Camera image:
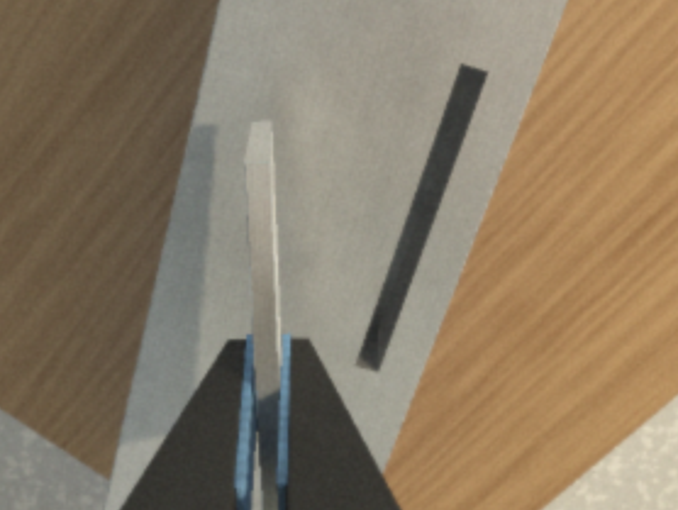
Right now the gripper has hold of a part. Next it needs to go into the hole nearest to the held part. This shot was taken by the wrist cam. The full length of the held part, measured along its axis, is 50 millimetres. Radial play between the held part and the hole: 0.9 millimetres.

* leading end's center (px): (269, 293)
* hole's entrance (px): (416, 230)
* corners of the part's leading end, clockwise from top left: (252, 121), (272, 120), (285, 447), (267, 448)
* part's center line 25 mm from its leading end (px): (268, 334)
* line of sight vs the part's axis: 15 deg
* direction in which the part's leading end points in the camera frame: [-0.03, -0.34, 0.94]
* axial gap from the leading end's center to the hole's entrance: 15.0 mm
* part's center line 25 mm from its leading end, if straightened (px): (256, 356)
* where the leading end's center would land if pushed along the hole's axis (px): (276, 262)
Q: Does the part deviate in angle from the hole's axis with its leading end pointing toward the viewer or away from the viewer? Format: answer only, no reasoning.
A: away
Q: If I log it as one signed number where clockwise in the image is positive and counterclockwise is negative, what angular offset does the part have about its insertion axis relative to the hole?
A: -18°
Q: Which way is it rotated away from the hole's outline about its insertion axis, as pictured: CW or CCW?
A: CCW
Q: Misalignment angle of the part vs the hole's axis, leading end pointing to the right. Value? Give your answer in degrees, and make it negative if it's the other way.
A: -5
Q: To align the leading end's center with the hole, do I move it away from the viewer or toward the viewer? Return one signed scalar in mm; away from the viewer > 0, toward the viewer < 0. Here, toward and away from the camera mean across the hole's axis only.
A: -8.6
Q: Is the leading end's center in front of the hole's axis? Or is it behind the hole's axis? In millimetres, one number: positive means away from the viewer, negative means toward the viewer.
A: 8.6
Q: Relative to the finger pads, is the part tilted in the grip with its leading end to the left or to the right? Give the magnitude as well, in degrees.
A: 2 deg left
